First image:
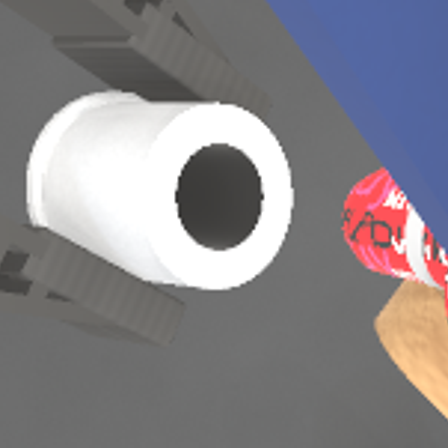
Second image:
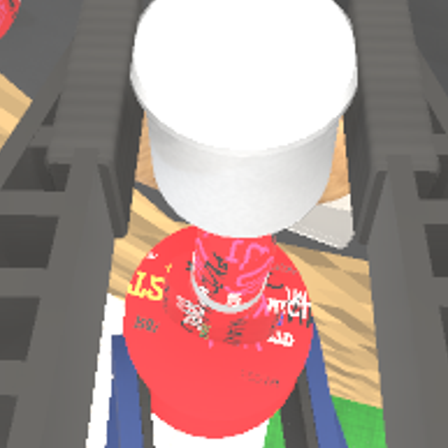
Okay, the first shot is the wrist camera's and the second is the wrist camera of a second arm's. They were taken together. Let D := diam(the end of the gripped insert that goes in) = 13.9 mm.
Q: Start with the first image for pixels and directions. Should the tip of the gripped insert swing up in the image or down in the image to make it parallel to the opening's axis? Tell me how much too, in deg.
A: 5 deg down
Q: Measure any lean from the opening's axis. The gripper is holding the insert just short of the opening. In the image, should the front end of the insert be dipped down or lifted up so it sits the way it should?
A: down
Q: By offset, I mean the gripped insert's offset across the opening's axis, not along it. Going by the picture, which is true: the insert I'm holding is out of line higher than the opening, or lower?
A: lower
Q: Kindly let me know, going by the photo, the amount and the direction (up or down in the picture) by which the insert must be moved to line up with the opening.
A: Up, 1.0 mm
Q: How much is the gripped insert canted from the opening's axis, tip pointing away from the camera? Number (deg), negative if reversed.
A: +3
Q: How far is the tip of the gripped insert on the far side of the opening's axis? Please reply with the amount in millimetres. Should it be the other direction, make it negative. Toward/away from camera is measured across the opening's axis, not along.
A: +1.8
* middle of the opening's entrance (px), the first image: x=220, y=197
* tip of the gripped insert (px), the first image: x=375, y=216
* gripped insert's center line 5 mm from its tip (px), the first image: x=401, y=222
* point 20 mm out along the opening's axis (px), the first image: x=322, y=204
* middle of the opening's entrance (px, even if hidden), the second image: x=242, y=152
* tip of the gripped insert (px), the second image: x=238, y=231
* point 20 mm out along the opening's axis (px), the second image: x=240, y=220
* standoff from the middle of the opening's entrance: 27.9 mm
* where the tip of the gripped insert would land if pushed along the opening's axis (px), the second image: x=241, y=139
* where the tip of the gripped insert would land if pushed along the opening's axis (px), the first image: x=231, y=205
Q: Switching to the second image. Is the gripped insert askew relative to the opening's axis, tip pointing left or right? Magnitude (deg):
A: 6 deg right
